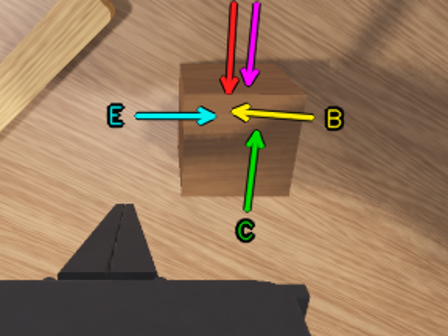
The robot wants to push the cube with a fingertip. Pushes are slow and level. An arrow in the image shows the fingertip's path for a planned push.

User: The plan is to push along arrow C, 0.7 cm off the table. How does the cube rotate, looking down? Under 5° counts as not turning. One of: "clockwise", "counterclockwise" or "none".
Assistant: counterclockwise
